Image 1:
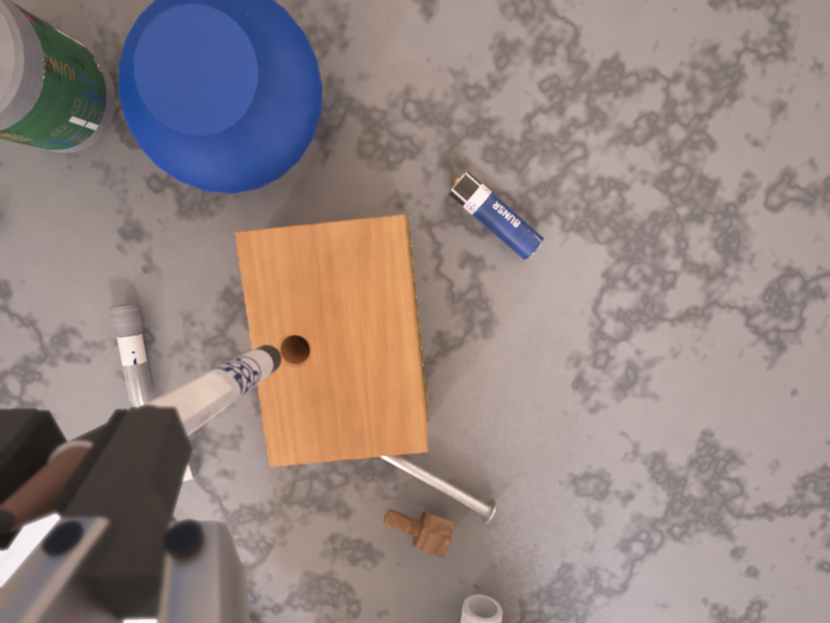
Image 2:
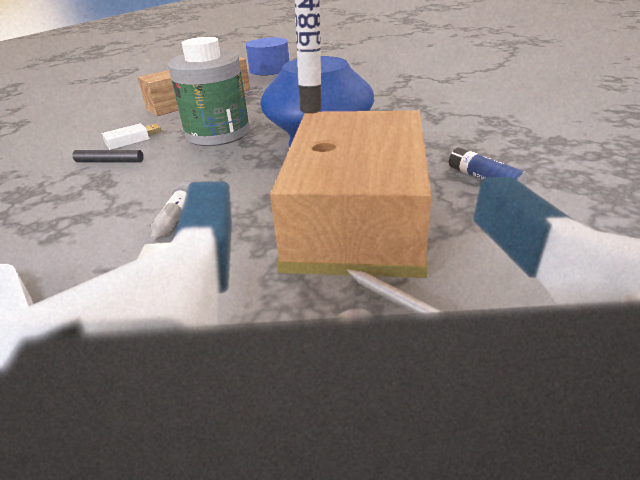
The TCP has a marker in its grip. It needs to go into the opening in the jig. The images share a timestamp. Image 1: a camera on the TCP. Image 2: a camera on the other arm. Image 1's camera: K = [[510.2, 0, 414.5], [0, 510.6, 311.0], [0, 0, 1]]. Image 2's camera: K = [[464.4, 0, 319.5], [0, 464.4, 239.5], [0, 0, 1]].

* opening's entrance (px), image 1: [294, 350]
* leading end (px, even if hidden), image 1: [267, 358]
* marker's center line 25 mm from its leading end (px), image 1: [248, 370]
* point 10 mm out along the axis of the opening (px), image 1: [288, 355]
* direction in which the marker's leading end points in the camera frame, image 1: [-0.02, -0.07, 1.00]
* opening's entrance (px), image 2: [323, 145]
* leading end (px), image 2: [310, 110]
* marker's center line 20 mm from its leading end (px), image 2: [309, 70]
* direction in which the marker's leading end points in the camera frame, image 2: [0.02, 0.85, 0.53]
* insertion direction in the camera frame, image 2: [0.06, 0.82, 0.57]
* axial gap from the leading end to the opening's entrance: 18.8 mm
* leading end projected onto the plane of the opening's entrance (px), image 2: [313, 144]
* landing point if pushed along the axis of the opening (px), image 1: [280, 348]
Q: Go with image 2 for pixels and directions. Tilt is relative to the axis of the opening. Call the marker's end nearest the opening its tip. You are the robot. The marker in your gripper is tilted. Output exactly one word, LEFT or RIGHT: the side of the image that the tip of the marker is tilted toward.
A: LEFT
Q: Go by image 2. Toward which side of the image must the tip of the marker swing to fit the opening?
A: Right
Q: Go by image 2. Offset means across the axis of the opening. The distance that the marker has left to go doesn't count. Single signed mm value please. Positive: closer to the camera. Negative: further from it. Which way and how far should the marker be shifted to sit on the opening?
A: 2.2
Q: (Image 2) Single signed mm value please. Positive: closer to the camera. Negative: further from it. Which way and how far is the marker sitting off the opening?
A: -2.2
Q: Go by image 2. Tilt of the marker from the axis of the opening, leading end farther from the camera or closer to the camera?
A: closer
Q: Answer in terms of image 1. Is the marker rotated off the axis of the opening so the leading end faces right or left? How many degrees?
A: 1.4 degrees left
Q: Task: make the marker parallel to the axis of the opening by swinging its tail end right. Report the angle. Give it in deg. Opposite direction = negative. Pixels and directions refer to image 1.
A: -1.4
